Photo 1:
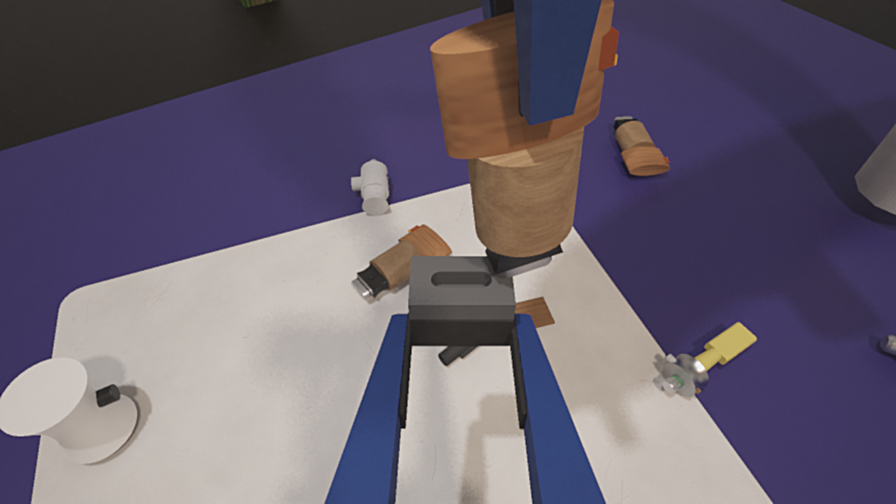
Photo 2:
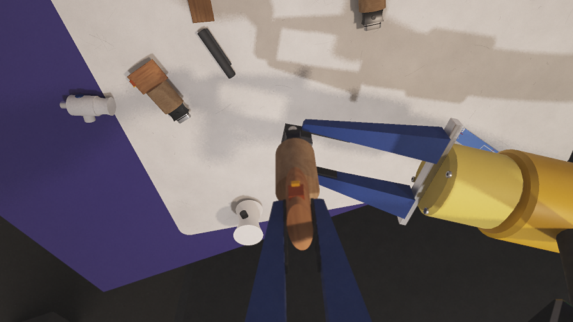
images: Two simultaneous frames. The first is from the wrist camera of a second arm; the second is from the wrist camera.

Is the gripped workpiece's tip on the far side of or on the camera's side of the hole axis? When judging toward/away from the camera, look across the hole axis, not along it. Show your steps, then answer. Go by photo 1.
Photo 1: leading end at (523, 265), hole at (461, 279)
Photo 2: leading end at (293, 136), hole at (294, 160)
Let g be the gap along the axis, d the offset away from photo 1's camera, and s the offset to the right in photo 1
s ≈ 18.3 mm
In photo 1 it looks 4.7 mm out along the axis: 0.63 g + 0.77 d - 0.08 s = 4.7
In photo 2 it looks -15.5 mm out along the axis: 0.56 g - 0.31 d - 0.77 s = -15.5
Solving: g = 1.3 mm, d = 6.9 mm
Answer: Far side
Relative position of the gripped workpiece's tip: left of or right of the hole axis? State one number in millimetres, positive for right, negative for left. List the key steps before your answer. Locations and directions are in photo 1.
Leading end at (523, 265), hole at (461, 279)
Gap along the axis ≈ 1.1 mm
Pushed straight in, it lands at (523, 267)
Its miss has a component of 60.3 px right
Scale that way ≈ 3.3 px/mm
Offset = 60.3 / 3.3 = 18.3 mm
Answer: 18.3
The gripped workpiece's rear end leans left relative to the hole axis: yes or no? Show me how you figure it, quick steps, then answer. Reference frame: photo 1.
Leading end at (523, 265)
50 mm back along its center line: (523, 129)
If it were straight, that would be at (547, 122)
The difference has a component of 23.8 px left
At about 4.46 px/mm, that's 23.8 / 4.46 = 5.3 mm
Its rear end leans asin(5.3 / 50) = 6° that way, so its leading end points right
Answer: Yes
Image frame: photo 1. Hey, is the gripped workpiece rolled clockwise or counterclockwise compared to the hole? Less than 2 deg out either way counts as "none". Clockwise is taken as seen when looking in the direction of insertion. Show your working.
Across its leading end, its midline runs from (497, 273) to (549, 256)
Matched to the hole, that would run from (495, 267) to (551, 263)
So it's rolled about 17° counterclockwise
Answer: Counterclockwise
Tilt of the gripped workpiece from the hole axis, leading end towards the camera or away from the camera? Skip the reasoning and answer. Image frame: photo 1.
Away
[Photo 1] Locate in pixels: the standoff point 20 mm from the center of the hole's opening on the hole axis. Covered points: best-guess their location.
(462, 232)
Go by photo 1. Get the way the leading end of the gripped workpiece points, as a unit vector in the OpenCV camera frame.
[0.12, 0.63, 0.76]
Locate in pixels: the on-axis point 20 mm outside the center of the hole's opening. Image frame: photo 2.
(295, 177)
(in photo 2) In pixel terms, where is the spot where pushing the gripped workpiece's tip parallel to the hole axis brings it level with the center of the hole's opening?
(293, 136)
